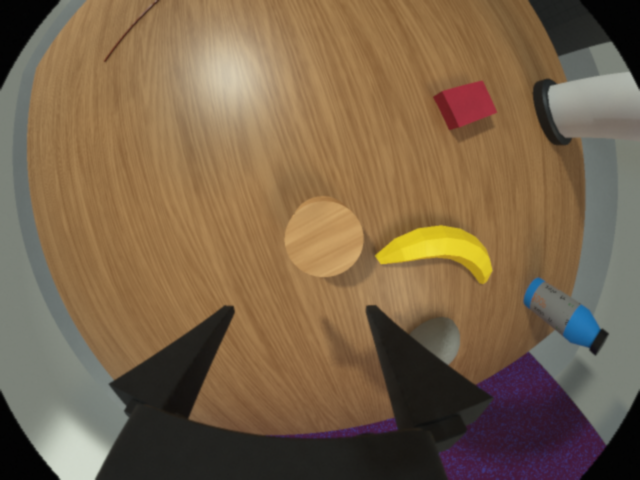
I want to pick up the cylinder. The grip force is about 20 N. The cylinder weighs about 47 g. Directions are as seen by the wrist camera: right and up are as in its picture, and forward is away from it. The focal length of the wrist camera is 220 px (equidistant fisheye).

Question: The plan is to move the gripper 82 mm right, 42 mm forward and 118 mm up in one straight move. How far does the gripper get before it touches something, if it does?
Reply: All the way
